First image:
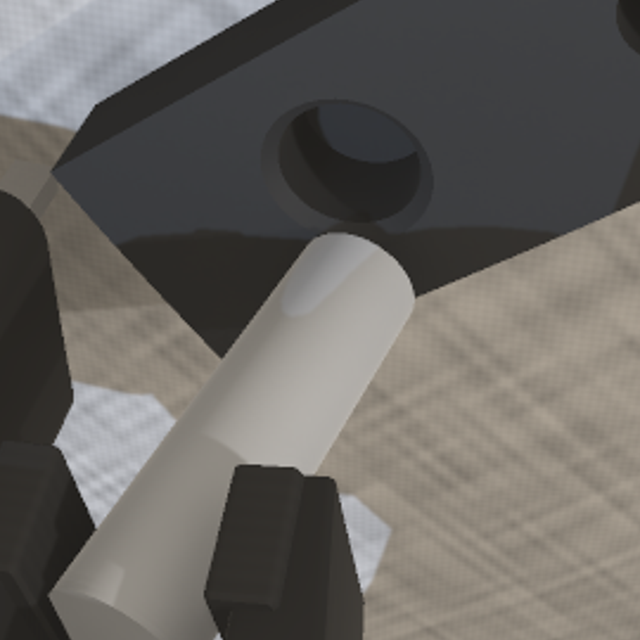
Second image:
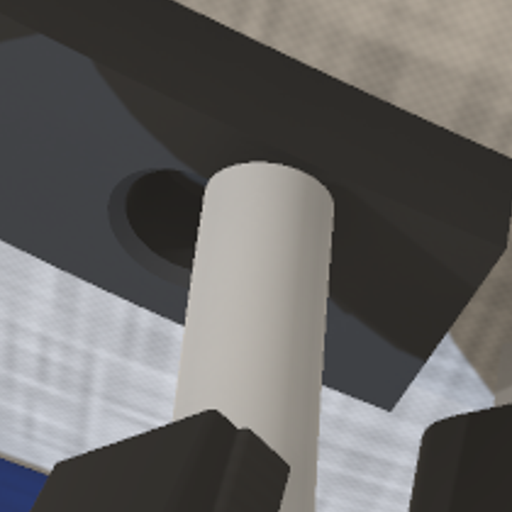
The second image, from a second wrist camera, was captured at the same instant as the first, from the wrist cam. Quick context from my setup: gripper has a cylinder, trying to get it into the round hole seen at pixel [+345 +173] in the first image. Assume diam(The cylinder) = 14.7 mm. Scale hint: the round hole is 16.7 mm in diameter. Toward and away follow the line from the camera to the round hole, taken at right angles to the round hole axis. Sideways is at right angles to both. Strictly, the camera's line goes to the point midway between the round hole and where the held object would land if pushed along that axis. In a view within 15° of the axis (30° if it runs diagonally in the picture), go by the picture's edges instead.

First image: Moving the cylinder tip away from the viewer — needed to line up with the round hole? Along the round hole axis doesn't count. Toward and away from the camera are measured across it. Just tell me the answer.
no

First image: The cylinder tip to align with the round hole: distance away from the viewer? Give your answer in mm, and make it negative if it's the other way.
-14

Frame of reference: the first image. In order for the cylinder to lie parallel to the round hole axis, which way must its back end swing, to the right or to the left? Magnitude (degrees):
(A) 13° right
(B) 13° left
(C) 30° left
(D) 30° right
A

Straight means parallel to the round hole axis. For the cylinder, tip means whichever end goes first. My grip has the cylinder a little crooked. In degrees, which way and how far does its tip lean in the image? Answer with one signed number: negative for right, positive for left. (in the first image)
-13°

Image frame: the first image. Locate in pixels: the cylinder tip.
(357,282)

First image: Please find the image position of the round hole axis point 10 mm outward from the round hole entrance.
(327,228)

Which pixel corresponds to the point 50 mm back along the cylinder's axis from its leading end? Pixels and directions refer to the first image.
(140,605)

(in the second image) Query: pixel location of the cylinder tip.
(269,202)

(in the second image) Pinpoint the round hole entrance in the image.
(185,232)

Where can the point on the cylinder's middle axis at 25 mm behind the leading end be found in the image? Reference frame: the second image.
(247,402)

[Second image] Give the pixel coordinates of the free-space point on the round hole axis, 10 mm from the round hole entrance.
(160,291)

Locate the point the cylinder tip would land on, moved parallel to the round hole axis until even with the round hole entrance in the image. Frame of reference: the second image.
(273,191)

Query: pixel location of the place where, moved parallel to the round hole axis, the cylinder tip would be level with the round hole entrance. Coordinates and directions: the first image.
(359,272)
